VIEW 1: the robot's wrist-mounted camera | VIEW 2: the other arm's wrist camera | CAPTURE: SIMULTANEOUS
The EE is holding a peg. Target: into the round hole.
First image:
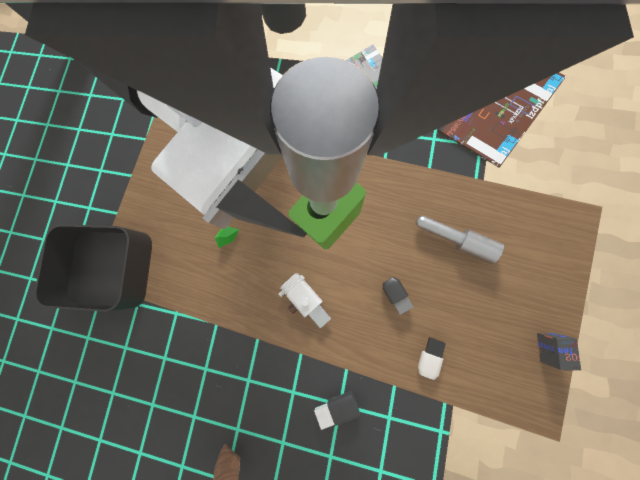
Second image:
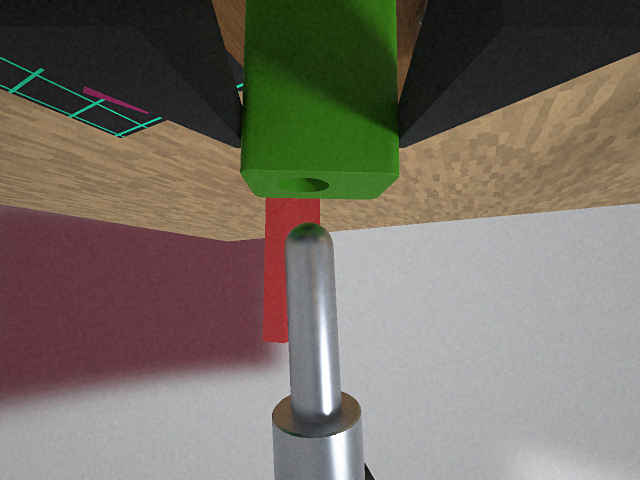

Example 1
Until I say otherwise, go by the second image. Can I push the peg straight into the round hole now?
No. Swing the peg's rear end 3.3 degrees to the left and 2.6 degrees nearer to the camera, pivoting on its tip. Move the peg 1 mm to the left and 3 mm nearer to the camera. Then slide it straight in.
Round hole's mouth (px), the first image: (319, 206)
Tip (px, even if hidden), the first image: (323, 204)
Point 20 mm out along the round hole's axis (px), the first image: (316, 198)
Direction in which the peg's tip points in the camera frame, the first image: [0.01, 0.12, 0.99]
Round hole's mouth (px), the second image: (303, 185)
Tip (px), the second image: (307, 222)
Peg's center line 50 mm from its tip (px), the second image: (315, 383)
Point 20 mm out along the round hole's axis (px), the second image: (303, 250)
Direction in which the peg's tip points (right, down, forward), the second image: [-0.05, -1.00, 0.05]
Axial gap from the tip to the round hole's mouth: 11 mm
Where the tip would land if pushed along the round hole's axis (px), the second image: (308, 188)
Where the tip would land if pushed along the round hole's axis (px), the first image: (324, 208)
